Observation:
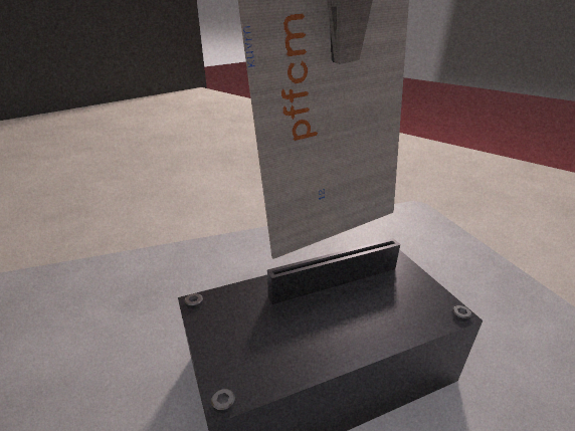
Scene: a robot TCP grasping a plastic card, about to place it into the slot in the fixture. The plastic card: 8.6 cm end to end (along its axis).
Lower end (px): [337, 233]
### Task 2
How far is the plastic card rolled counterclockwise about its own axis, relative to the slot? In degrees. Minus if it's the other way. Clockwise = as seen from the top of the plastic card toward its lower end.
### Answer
7.4
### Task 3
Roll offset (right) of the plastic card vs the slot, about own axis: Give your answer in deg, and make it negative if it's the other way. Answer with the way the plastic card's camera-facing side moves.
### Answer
7.4
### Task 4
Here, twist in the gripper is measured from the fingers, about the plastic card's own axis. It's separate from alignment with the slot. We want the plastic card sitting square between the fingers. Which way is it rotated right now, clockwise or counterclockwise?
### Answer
Right now it's rotated counterclockwise, by 7.5°.
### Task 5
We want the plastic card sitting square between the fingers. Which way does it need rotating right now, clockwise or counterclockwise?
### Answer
It needs rotating clockwise, by 7.5°.
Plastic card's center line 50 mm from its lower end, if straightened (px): [350, 87]
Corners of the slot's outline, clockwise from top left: [275, 271], [390, 241], [392, 243], [277, 273]
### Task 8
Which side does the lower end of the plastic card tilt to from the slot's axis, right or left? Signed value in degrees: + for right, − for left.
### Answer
5.2
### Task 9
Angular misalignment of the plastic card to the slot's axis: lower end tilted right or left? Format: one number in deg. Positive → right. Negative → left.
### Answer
5.2
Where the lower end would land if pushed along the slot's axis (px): [334, 266]
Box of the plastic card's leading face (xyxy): [275, 213, 391, 258]
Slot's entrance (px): [337, 256]
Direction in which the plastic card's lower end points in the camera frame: [0.07, 0.85, 0.52]
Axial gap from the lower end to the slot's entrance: 15.1 mm
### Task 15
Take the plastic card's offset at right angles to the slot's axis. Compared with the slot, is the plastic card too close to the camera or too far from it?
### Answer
Too close
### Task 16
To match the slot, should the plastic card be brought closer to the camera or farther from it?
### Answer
Farther
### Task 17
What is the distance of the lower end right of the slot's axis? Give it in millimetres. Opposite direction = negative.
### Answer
-0.7
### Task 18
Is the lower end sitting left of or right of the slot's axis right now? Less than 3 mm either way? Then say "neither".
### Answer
neither
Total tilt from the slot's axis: 5.4°
